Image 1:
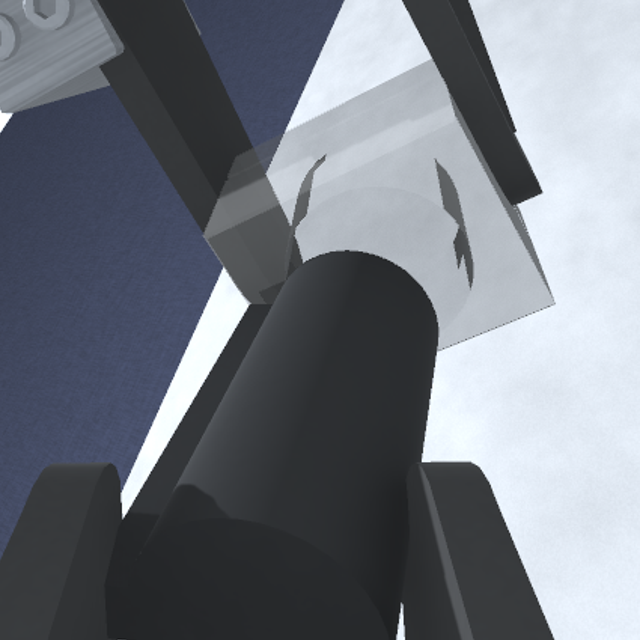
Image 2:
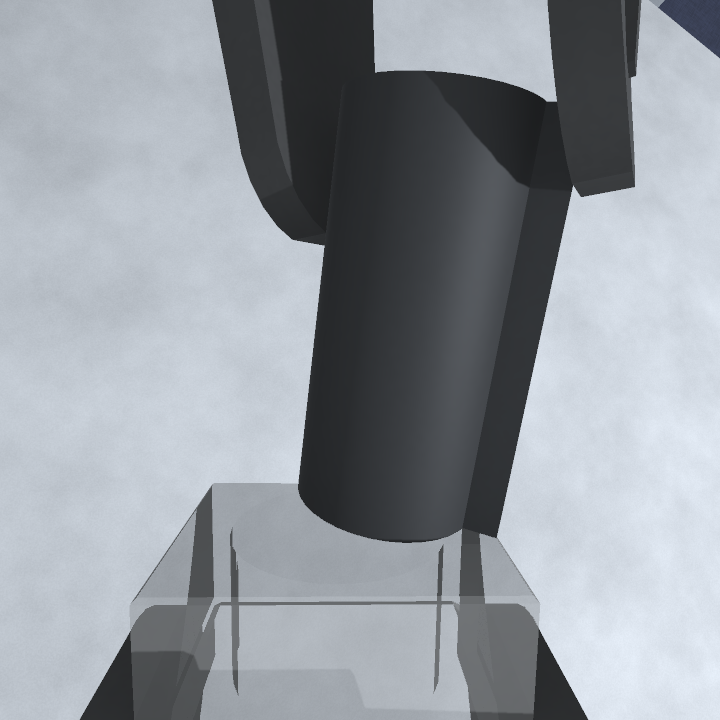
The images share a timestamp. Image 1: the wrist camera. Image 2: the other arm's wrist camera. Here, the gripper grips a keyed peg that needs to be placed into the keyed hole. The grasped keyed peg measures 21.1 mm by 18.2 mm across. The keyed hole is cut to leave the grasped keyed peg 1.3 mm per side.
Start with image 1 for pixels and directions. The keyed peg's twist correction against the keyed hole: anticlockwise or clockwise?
The twist correction is anticlockwise.
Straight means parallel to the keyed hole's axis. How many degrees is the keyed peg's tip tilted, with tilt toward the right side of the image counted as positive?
9°
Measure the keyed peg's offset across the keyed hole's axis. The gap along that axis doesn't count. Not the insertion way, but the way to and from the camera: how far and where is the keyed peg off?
5.6 mm too far from the camera
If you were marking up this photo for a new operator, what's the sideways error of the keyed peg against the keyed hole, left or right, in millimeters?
Left, 2.4 mm
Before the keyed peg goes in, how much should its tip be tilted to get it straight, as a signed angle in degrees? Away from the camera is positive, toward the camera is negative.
-3°
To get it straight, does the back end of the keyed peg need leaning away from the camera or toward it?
Away from the camera
